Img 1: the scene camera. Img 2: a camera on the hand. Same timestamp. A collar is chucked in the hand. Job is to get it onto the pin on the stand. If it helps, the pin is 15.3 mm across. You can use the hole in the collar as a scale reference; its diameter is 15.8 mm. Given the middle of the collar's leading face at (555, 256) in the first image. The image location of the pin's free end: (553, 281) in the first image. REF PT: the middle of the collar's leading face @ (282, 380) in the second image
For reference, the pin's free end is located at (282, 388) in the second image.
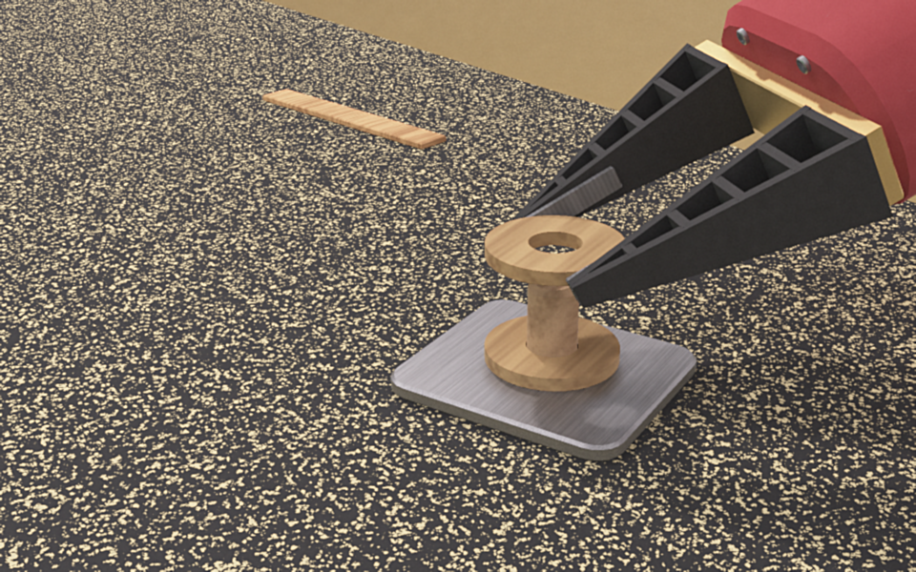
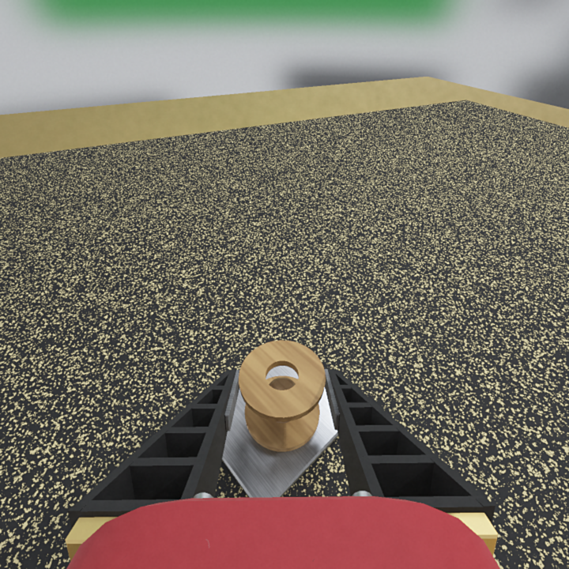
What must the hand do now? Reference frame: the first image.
It's lined up and straight, so slide it straight on.
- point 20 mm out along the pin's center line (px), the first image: (555, 218)
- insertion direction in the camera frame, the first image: [0.01, 0.90, 0.43]
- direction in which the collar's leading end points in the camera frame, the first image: [0.01, 0.90, 0.43]
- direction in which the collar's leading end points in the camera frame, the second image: [0.00, 0.74, 0.67]
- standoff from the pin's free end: 8 mm
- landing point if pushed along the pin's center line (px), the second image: (282, 388)
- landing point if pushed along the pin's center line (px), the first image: (554, 281)
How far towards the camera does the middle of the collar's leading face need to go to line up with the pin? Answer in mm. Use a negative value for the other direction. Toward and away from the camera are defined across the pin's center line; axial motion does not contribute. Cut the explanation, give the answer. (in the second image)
0
